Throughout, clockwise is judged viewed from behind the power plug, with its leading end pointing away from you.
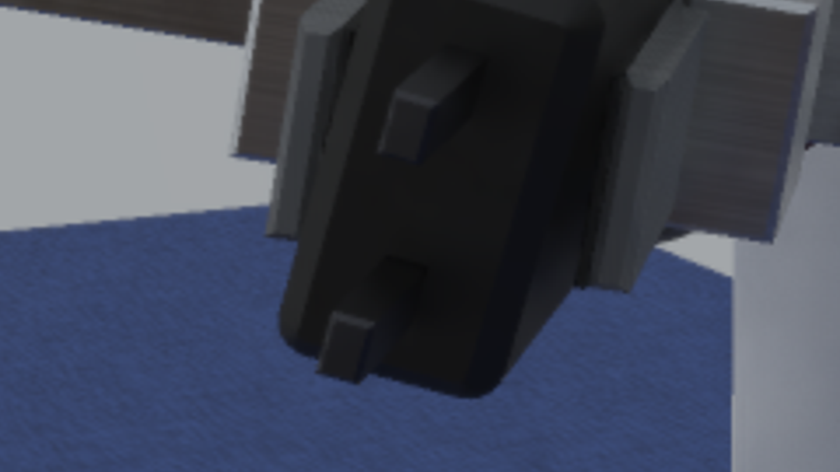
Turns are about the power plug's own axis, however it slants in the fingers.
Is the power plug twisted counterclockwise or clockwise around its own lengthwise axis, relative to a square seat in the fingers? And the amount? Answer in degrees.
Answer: 6 degrees counterclockwise
